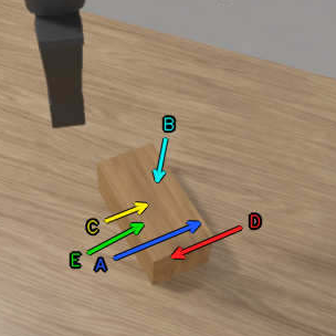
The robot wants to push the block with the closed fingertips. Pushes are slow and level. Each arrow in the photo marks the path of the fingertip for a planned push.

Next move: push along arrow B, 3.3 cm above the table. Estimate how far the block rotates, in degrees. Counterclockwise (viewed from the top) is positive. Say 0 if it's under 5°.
19
